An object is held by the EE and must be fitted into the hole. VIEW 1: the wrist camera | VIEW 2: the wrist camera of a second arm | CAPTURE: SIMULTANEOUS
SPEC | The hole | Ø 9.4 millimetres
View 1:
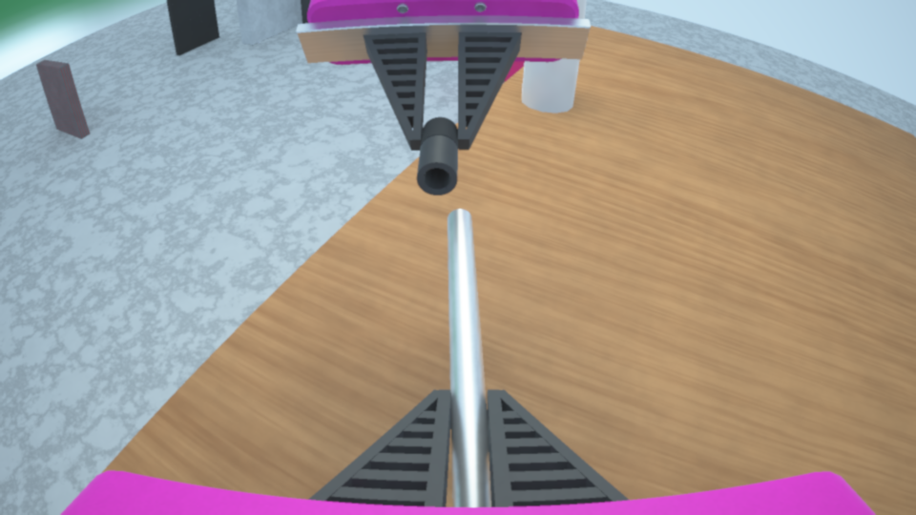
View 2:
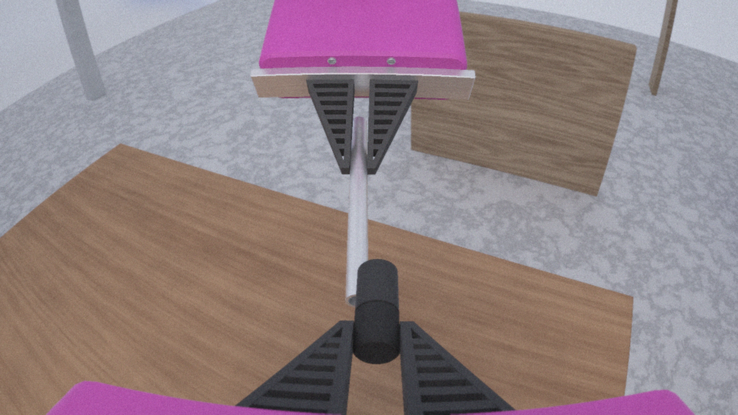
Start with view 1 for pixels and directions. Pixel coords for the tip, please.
(459, 219)
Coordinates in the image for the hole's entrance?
(437, 179)
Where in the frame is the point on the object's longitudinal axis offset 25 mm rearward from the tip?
(461, 261)
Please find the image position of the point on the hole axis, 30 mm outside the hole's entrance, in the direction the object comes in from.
(433, 234)
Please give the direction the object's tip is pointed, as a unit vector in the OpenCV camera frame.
[-0.02, -0.62, 0.78]
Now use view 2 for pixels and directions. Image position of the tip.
(356, 301)
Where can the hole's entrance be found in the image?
(377, 273)
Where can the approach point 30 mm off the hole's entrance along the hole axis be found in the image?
(378, 220)
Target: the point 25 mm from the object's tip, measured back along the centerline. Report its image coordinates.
(357, 252)
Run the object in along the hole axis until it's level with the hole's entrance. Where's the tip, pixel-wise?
(356, 303)
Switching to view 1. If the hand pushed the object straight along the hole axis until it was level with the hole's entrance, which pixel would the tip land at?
(459, 217)
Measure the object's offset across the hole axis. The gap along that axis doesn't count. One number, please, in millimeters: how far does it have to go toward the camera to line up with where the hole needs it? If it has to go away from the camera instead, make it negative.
+17.0 mm
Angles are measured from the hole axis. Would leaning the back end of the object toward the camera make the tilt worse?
Yes
